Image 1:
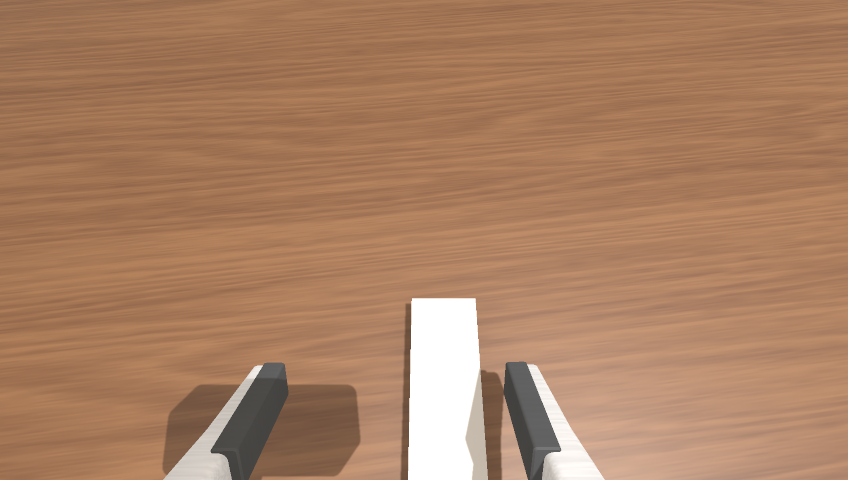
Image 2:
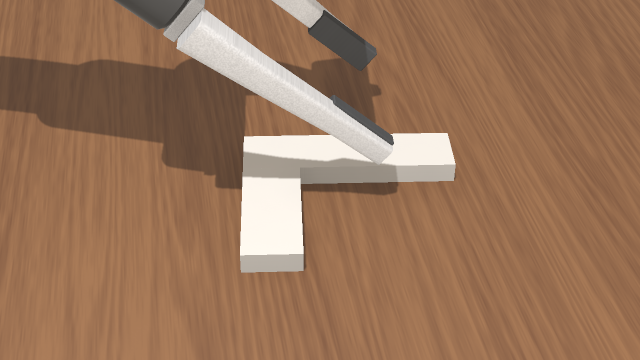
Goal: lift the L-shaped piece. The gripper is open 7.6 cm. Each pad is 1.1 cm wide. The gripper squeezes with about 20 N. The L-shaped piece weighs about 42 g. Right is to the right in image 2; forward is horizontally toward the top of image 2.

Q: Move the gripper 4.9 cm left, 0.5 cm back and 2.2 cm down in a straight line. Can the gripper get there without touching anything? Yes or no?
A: No
